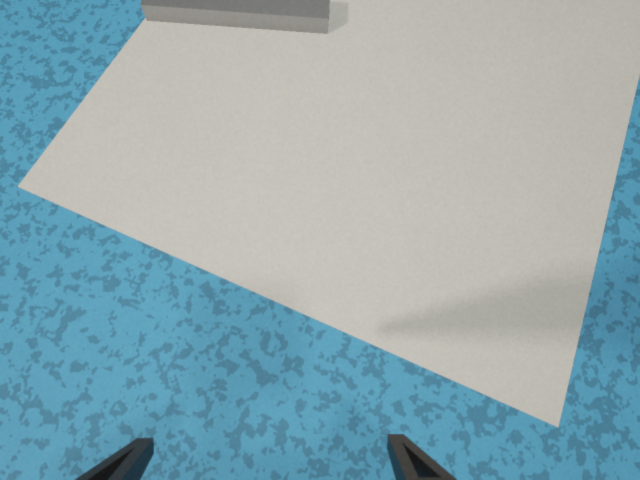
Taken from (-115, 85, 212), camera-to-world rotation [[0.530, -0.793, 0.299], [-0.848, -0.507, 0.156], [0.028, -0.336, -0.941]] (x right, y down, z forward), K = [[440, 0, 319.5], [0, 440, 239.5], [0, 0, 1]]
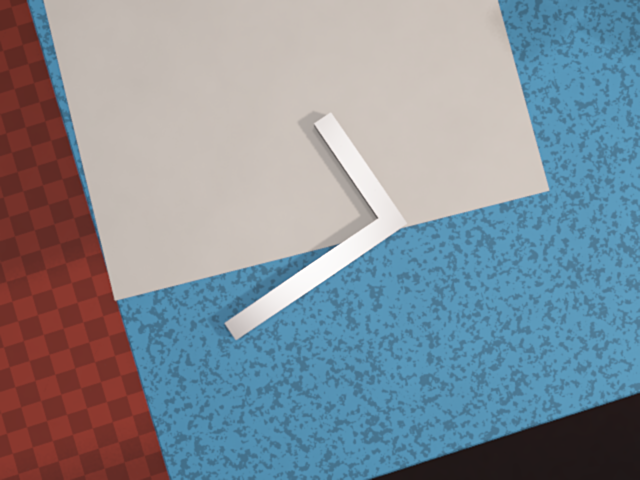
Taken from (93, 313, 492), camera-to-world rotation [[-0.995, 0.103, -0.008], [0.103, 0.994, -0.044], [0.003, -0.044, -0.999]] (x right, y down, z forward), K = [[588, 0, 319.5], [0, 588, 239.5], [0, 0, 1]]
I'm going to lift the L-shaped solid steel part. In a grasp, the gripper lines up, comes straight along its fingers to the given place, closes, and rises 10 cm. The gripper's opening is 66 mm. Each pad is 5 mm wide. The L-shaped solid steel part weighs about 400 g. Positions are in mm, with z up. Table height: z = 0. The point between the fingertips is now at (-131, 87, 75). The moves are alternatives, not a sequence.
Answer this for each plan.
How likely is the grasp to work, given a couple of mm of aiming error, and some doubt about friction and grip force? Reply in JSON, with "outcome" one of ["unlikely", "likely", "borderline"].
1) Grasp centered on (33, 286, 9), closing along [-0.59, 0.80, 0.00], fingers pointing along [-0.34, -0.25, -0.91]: {"outcome": "borderline"}
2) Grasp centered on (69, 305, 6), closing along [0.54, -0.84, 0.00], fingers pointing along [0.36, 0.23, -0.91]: {"outcome": "likely"}
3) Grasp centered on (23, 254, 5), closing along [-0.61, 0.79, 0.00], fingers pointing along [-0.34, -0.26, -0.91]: {"outcome": "unlikely"}
